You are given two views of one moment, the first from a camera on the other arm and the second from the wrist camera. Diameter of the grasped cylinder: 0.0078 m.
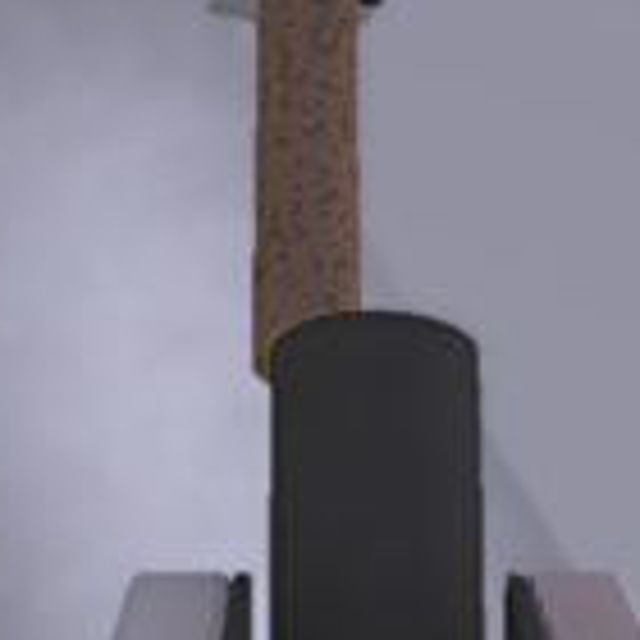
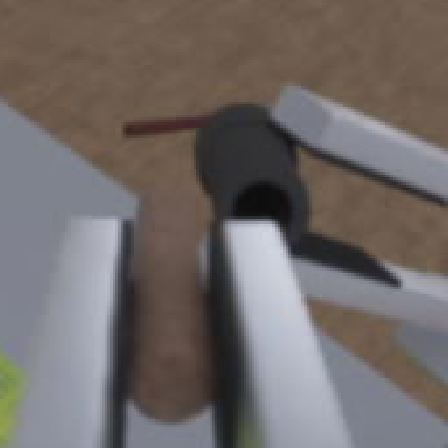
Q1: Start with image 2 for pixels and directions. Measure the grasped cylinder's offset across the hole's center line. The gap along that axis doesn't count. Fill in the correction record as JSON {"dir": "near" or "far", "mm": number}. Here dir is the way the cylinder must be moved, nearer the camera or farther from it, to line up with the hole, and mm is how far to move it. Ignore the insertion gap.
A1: {"dir": "far", "mm": 4}
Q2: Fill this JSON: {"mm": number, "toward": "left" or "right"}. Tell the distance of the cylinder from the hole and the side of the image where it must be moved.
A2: {"mm": 13, "toward": "right"}
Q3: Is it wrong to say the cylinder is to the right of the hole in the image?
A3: Yes
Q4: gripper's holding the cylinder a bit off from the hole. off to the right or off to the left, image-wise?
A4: to the left
